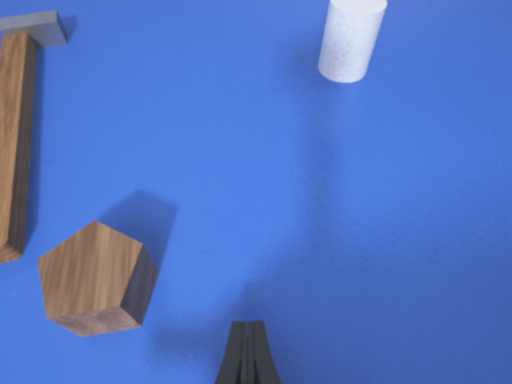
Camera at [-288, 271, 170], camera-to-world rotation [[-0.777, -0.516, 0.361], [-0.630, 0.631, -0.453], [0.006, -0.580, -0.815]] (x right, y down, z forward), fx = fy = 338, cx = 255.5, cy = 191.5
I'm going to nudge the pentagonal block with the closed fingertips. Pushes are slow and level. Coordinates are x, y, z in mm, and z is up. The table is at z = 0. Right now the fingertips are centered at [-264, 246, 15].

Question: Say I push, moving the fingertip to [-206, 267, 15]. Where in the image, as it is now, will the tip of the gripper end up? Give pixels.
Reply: [124, 289]

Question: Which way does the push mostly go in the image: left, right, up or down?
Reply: left

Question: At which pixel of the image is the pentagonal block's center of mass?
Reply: [102, 281]

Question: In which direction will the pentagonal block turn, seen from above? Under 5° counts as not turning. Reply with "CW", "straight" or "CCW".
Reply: straight

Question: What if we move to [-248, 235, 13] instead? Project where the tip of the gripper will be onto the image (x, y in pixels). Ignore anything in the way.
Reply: [237, 294]

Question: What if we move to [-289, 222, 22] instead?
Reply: [329, 325]

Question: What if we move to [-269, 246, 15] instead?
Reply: [256, 344]
